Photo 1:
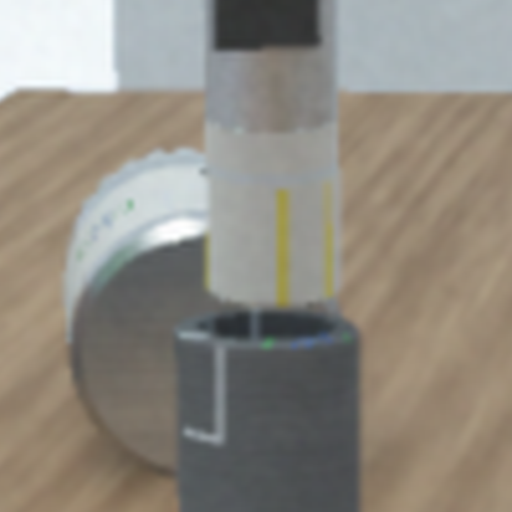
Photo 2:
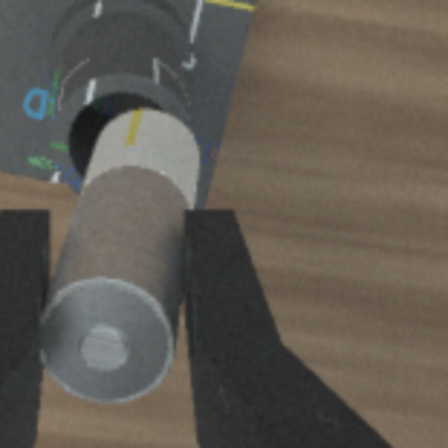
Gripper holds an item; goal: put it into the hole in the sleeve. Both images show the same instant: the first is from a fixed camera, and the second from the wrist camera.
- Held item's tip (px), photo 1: (273, 289)
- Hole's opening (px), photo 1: (266, 326)
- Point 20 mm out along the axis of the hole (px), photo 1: (263, 149)
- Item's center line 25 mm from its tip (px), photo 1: (271, 74)
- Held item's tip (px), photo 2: (147, 158)
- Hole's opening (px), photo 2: (122, 143)
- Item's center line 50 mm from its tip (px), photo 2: (104, 344)
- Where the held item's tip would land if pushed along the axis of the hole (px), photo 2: (146, 148)
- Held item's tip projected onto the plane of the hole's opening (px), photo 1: (273, 319)
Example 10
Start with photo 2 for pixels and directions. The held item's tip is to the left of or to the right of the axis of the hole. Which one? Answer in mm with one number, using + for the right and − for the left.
3.4
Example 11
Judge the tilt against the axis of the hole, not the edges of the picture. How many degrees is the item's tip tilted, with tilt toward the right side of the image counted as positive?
6.1°
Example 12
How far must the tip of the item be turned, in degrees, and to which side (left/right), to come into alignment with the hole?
6.1 degrees, left
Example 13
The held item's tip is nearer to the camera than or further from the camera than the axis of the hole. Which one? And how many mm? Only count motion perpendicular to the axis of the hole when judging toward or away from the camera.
Further, 0.9 mm
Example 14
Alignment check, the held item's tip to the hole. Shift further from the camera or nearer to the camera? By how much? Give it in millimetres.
Nearer, 0.9 mm
